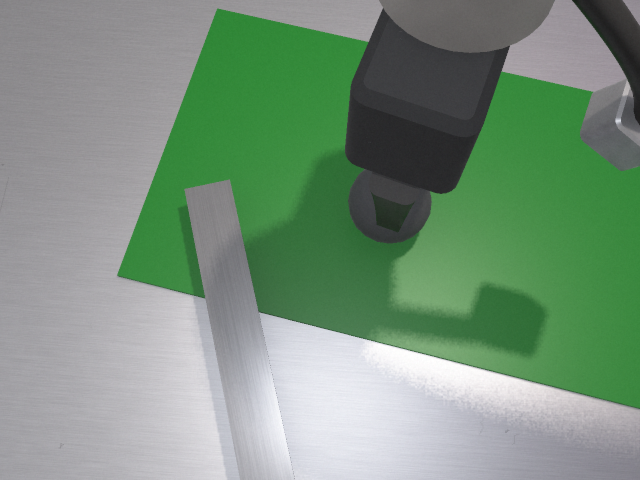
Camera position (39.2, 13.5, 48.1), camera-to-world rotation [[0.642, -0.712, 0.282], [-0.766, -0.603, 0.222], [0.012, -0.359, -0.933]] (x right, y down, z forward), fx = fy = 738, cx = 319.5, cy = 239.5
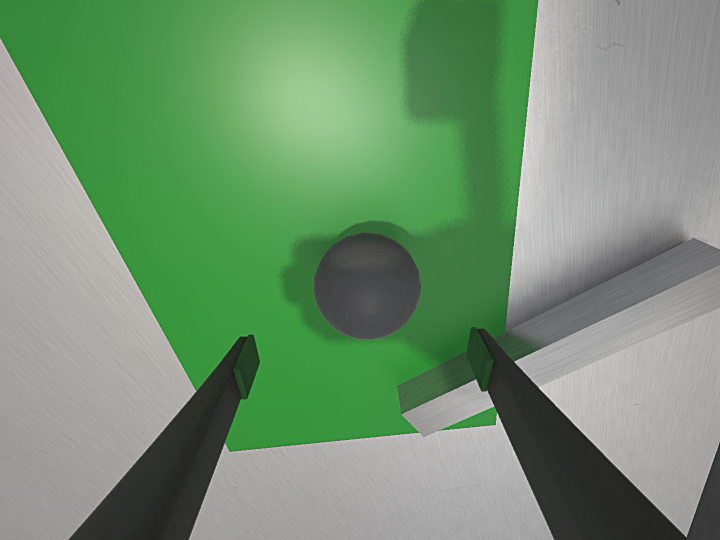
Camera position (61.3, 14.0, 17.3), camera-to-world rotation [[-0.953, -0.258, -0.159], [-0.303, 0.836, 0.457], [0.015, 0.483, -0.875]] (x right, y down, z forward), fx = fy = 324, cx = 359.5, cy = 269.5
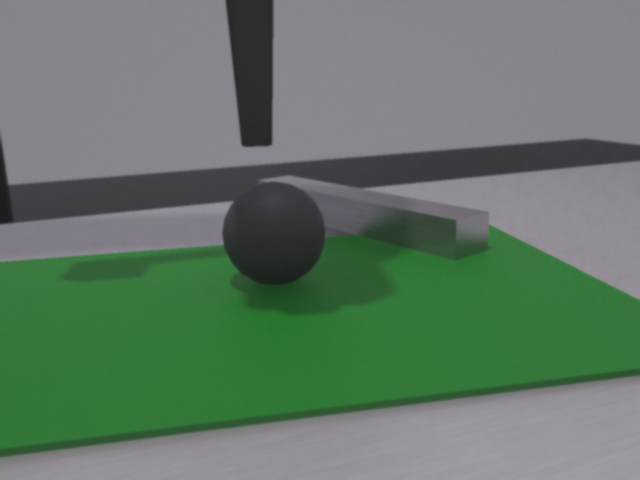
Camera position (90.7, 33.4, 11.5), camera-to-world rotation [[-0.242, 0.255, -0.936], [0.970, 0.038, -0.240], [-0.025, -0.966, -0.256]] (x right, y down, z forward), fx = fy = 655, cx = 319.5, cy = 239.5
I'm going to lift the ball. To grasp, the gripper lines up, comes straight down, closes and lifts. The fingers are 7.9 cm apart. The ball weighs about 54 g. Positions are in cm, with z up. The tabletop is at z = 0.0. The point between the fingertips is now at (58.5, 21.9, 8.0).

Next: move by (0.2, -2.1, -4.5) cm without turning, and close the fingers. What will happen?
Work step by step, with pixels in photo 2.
Open fingertips: (284, 247) and (454, 241)
Their height above the table: 3.5 cm
Way in: clear.
The fingers overlap it by 1.1 cm from their tips.
They only catch its edge, so the first finger pushes it aside.
Answer: A finger catches its edge, and pushes it aside.

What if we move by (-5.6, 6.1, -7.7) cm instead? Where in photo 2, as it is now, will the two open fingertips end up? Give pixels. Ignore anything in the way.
(353, 353) and (467, 349)

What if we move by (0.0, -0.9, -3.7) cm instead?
(281, 278) and (452, 272)

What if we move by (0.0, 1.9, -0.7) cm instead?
(254, 369) and (441, 363)

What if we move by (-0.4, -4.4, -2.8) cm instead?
(303, 216) and (505, 210)

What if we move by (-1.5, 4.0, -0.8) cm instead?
(280, 405) and (451, 399)

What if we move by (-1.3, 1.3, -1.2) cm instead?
(290, 356) and (473, 350)

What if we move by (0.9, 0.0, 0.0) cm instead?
(233, 342) and (446, 335)
